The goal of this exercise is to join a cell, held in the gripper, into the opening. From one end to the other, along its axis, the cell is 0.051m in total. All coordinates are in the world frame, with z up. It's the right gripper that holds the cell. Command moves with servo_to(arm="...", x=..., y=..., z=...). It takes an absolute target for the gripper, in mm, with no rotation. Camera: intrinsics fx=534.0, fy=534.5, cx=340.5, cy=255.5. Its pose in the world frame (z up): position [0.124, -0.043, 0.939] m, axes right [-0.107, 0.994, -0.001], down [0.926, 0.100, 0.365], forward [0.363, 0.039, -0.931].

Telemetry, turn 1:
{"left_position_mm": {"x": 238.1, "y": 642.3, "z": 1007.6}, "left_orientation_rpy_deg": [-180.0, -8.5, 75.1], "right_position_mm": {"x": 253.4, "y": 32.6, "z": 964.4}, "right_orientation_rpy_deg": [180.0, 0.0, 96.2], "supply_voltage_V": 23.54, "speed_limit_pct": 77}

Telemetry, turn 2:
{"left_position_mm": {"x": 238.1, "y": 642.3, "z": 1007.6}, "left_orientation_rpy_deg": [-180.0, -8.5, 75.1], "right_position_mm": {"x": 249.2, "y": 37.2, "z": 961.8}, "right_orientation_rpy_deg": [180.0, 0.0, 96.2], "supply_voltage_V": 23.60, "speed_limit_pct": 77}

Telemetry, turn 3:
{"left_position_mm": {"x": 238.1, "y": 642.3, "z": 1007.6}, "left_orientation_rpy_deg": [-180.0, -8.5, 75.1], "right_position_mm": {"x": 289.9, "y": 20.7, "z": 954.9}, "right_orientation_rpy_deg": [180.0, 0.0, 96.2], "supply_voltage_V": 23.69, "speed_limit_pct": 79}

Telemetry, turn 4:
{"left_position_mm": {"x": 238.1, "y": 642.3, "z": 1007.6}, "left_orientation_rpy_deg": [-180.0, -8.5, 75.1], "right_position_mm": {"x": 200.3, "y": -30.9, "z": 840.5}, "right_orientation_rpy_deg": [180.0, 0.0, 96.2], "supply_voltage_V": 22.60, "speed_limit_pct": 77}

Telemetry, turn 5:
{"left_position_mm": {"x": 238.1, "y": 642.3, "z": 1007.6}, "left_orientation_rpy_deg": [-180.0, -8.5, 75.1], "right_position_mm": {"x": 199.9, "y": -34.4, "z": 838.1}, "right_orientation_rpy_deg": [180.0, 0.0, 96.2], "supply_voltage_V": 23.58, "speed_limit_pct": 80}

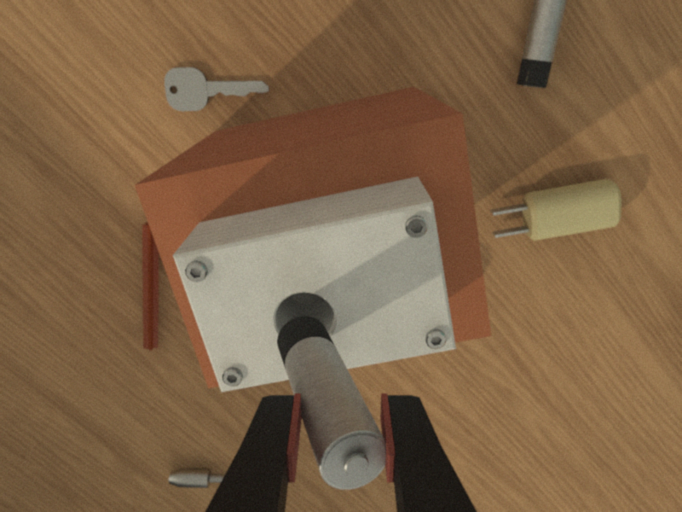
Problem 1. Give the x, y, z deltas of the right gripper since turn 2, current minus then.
{"x": -49.3, "y": -71.6, "z": -123.7}

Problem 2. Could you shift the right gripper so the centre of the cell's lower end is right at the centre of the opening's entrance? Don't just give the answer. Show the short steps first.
Now at {"x": 199.9, "y": -34.4, "z": 838.1}
Move by {"x": -2.9, "y": 0.2, "z": -5.3}
x: 199.9 - 2.9 = 197.0
y: -34.4 + 0.2 = -34.2
z: 838.1 - 5.3 = 832.8
=> servo_to(arm="right", x=197.0, y=-34.2, z=832.8)
